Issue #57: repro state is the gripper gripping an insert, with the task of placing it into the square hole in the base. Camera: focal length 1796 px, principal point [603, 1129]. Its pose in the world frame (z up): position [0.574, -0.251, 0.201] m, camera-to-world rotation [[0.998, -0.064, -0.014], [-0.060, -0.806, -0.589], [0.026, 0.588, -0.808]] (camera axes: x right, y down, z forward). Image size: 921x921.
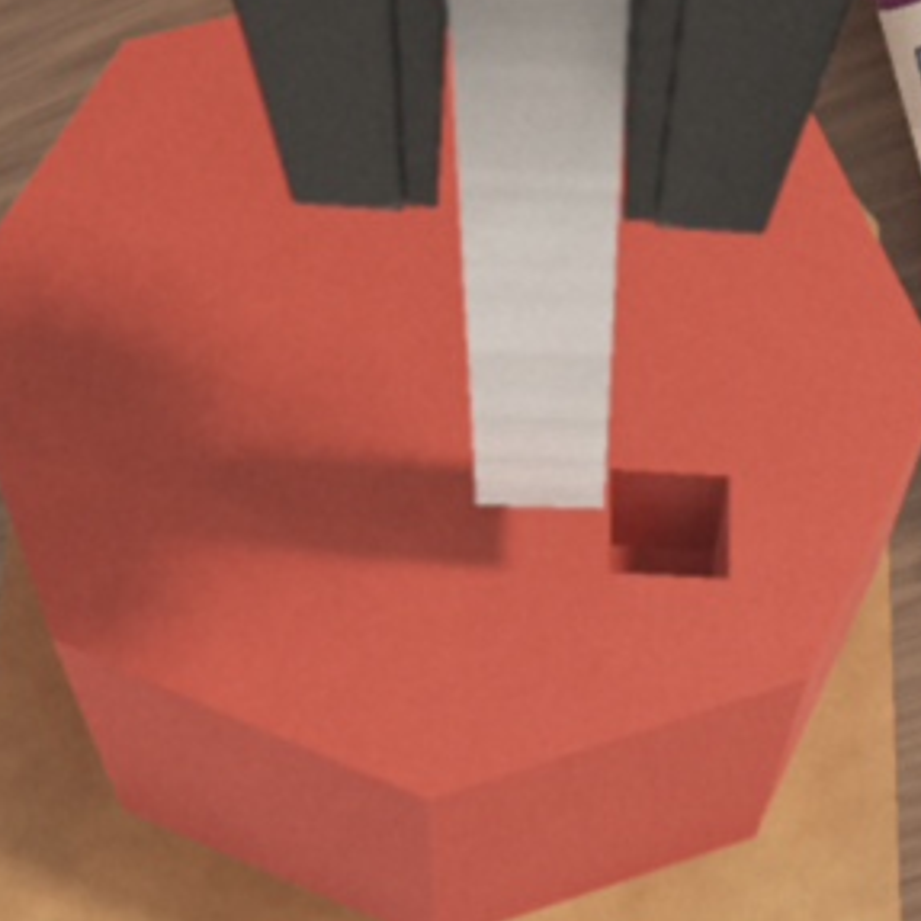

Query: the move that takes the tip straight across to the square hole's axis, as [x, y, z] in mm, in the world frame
[9.7, -0.9, -0.4]
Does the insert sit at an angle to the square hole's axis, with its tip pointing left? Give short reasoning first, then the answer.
Tip at [541, 454]
30 mm back along its center line: [540, 88]
If it were straight, that would be at [560, 89]
The difference has a component of 20.2 px left
At about 18.85 px/mm, that's 20.2 / 18.85 = 1.1 mm
Its tail end leans asin(1.1 / 30) = 2° that way, so its tip points right
=> No
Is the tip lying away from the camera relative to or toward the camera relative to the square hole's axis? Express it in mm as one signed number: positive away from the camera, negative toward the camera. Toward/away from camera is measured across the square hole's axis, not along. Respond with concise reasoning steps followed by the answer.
Tip at [541, 454], square hole at [670, 523]
Gap along the axis ≈ 7.7 mm
Pushed straight in, it lands at [538, 522]
Its miss has a component of 14.3 px toward the camera
Scale that way ≈ 11.68 px/mm
Offset = 14.3 / 11.68 = 1.2 mm
=> -1.2
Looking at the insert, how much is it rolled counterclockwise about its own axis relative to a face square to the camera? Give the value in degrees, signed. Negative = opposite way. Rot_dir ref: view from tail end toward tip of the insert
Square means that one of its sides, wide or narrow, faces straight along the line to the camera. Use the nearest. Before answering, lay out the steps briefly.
Across its tip, its midline runs from [479, 452] to [603, 456]
Square to the camera, that would run from [479, 453] to [603, 454]
So it's rolled about 2° clockwise
=> -2
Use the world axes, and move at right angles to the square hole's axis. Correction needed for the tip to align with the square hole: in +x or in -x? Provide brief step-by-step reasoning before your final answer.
Move right ≈ 9.6 mm, along [0.98, -0.17, 0.06]
Move away from the camera ≈ 1.2 mm, along [0.15, 0.59, -0.79]
x: 9.6 × 0.98 + 1.2 × 0.15 = 9.6 mm
=> +x
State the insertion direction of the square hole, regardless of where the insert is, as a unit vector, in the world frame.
[-0.10, -0.79, -0.61]
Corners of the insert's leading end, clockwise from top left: [481, 399], [604, 404], [602, 509], [477, 505]
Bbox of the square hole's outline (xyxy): [608, 468, 730, 579]
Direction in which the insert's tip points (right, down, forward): [-0.03, 0.29, 0.96]
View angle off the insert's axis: 37°
